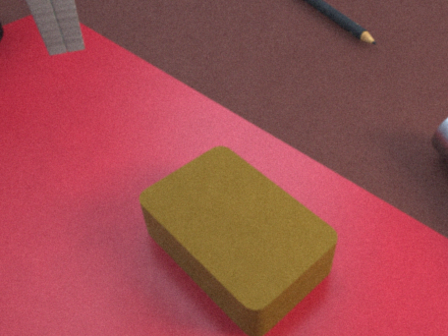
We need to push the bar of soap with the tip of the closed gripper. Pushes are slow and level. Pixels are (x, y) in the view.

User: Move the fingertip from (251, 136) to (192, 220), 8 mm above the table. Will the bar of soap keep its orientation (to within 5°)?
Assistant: No.
